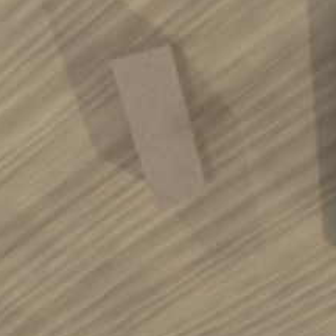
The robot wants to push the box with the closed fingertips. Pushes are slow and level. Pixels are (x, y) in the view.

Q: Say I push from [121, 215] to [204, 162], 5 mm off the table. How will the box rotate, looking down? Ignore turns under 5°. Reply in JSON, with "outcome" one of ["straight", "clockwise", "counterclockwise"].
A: {"outcome": "counterclockwise"}
